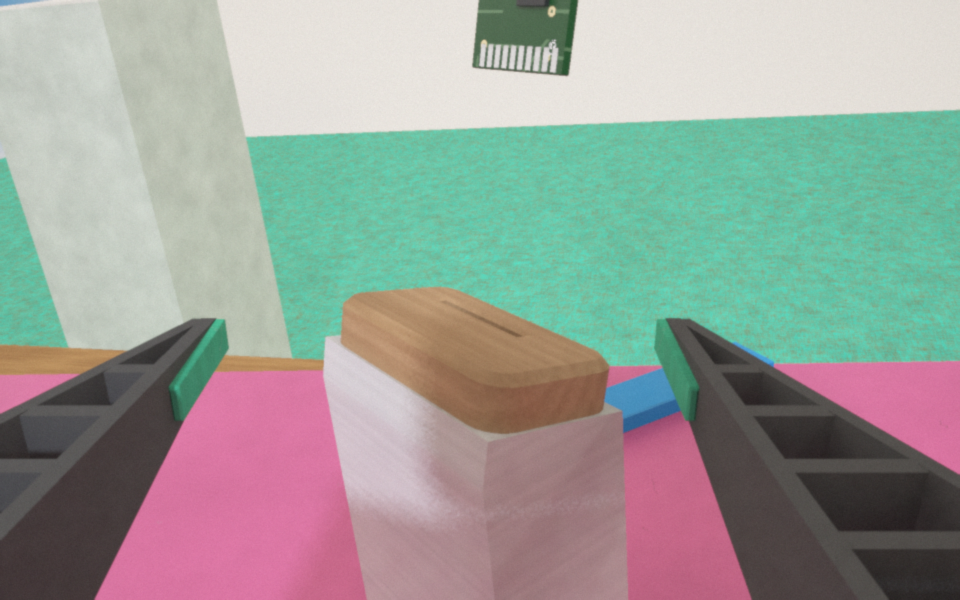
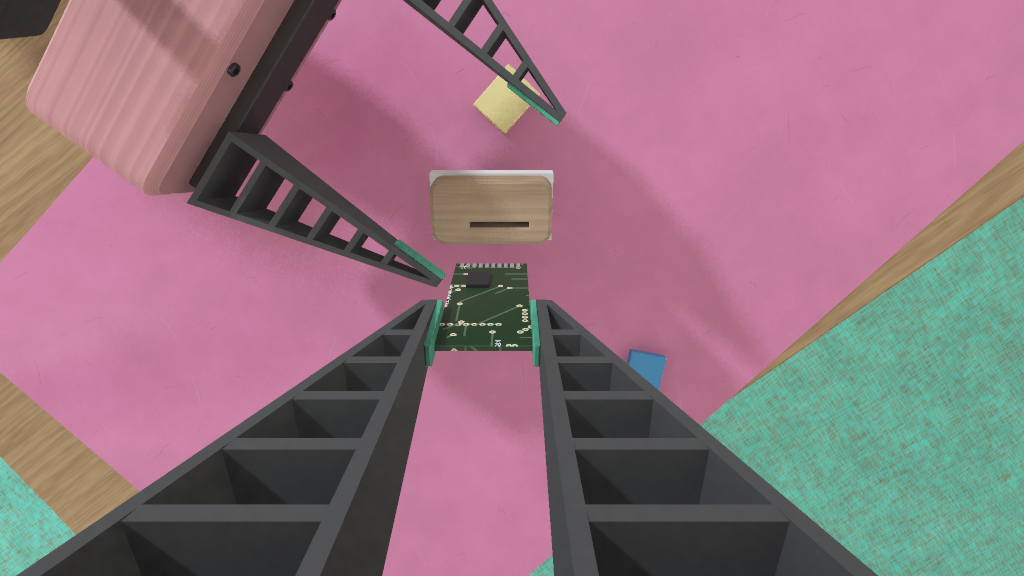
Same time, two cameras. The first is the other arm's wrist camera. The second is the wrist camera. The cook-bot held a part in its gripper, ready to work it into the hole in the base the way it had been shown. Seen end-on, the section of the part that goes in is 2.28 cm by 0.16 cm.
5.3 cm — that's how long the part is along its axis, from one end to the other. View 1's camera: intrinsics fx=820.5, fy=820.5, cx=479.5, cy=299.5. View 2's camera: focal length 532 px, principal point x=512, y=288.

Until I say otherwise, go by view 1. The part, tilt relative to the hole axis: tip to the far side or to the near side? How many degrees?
0 deg
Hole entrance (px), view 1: x=479, y=315
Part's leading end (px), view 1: x=517, y=71
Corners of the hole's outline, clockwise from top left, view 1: x=437, y=298, x=446, y=297, x=527, y=334, x=517, y=336
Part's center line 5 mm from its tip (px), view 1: x=520, y=39
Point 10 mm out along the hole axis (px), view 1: x=485, y=260
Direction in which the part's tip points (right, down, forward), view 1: [-0.10, 0.96, 0.25]
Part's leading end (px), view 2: x=491, y=265
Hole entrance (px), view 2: x=499, y=225
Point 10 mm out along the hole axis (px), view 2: x=498, y=232
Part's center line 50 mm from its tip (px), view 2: x=484, y=341
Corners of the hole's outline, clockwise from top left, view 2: x=469, y=222, x=528, y=222, x=528, y=227, x=469, y=227
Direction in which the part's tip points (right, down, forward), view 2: [0.00, -0.40, 0.92]
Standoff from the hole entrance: 41.8 mm
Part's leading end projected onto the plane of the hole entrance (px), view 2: x=495, y=227
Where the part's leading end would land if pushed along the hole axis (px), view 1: x=489, y=317
